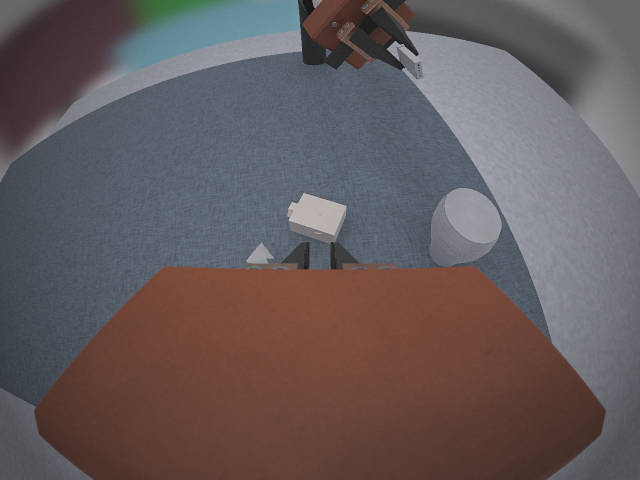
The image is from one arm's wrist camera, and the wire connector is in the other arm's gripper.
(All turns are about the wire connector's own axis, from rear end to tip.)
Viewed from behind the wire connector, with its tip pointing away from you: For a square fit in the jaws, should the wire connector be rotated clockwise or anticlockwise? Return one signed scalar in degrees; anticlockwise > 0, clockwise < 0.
-30
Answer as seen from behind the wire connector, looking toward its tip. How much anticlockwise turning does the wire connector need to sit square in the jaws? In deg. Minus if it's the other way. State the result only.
-30
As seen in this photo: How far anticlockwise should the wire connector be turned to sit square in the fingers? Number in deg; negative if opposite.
30
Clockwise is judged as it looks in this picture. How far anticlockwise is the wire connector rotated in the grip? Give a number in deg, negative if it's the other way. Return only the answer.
-30
